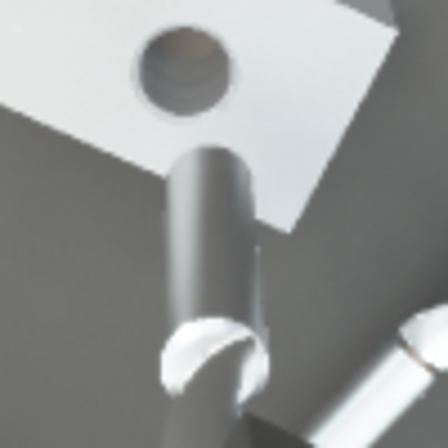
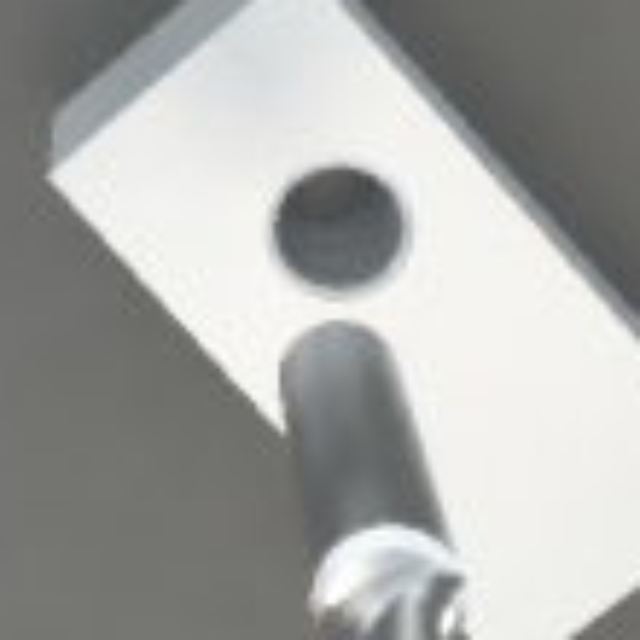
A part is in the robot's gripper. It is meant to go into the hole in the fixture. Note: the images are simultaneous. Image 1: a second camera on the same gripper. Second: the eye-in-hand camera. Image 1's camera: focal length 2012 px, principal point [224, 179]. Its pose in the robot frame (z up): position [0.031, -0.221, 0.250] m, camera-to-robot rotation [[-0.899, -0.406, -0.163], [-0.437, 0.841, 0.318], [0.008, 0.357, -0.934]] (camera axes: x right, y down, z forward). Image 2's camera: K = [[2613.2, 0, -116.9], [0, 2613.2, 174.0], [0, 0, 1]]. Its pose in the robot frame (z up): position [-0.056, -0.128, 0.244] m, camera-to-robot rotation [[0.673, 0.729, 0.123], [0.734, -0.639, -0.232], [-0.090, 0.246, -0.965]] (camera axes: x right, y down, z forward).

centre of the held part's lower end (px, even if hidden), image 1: [209, 183]
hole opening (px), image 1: [184, 74]
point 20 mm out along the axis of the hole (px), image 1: [183, 131]
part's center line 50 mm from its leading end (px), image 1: [216, 421]
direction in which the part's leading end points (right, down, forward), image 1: [-0.02, -0.36, 0.93]
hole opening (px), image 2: [339, 231]
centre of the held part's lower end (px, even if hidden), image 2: [338, 374]
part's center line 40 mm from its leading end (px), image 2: [388, 593]
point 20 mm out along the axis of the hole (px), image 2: [359, 299]
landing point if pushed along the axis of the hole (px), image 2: [303, 230]
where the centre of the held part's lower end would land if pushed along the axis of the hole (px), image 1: [208, 64]

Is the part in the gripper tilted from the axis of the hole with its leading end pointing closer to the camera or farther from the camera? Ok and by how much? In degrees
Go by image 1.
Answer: 0°

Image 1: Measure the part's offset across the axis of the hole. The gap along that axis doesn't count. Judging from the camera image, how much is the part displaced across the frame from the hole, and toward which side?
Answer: 2.8 mm toward the right

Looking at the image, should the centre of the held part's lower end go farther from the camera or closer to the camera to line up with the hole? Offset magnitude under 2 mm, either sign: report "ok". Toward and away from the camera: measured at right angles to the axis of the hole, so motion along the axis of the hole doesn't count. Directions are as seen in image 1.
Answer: ok

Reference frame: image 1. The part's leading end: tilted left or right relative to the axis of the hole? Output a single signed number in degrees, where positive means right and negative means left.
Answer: -1
